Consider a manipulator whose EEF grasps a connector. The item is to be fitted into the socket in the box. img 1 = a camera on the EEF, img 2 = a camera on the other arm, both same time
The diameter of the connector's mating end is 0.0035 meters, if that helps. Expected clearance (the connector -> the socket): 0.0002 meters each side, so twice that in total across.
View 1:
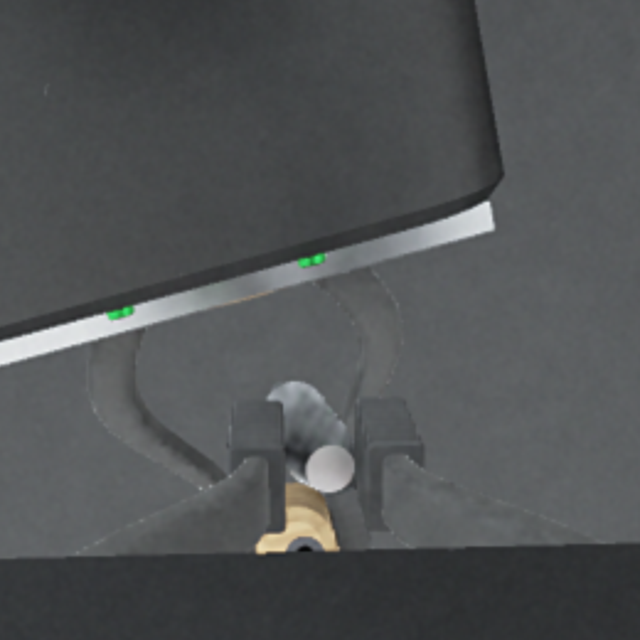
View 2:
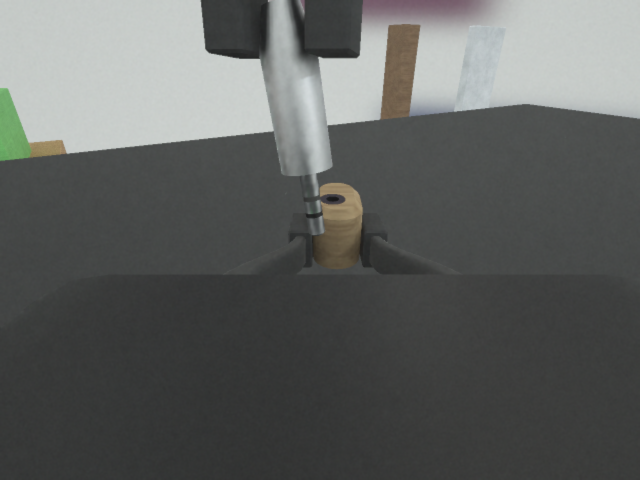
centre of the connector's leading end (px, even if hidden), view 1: (280,390)
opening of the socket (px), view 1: (305,555)
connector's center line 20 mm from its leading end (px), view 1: (301,422)
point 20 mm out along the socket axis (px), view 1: (306,596)
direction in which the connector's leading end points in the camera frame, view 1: [-0.17, -0.31, 0.94]
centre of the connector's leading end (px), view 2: (317,233)
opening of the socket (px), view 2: (332,199)
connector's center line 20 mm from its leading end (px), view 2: (302,137)
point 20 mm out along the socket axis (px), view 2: (334,132)
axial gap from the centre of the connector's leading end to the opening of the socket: 7 mm
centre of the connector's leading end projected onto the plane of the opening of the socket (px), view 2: (317,262)
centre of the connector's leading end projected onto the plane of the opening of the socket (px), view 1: (281,383)
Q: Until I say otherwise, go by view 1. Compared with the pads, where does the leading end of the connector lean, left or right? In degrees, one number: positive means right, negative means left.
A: -9
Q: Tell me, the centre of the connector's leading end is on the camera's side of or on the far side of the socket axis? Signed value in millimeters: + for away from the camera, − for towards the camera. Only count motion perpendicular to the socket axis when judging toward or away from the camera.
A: -34
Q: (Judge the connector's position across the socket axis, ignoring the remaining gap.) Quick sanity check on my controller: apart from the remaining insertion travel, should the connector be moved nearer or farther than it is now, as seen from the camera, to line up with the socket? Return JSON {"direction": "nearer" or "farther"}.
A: {"direction": "farther"}
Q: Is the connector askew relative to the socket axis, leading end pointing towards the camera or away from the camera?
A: towards
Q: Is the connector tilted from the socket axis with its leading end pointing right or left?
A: left
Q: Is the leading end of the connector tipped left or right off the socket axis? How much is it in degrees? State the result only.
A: 10° left
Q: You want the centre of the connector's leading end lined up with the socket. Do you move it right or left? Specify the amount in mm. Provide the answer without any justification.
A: 4 mm right
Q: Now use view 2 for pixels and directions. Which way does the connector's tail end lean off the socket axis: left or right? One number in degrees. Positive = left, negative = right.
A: 8
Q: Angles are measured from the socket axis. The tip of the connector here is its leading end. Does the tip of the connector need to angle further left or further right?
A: Further left
